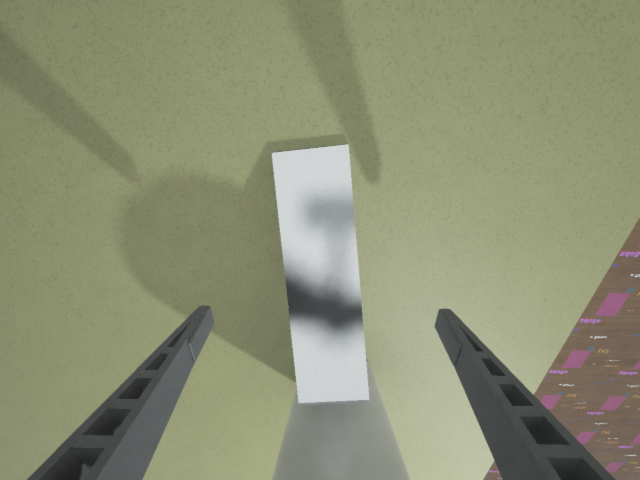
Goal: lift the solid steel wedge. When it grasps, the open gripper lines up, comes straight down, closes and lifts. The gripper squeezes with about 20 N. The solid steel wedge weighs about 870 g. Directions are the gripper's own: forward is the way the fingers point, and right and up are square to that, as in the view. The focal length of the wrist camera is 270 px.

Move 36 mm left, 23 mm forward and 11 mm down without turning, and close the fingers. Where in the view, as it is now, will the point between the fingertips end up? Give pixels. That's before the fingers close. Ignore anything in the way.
(258, 301)

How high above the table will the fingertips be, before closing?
16 mm

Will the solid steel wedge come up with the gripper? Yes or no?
No
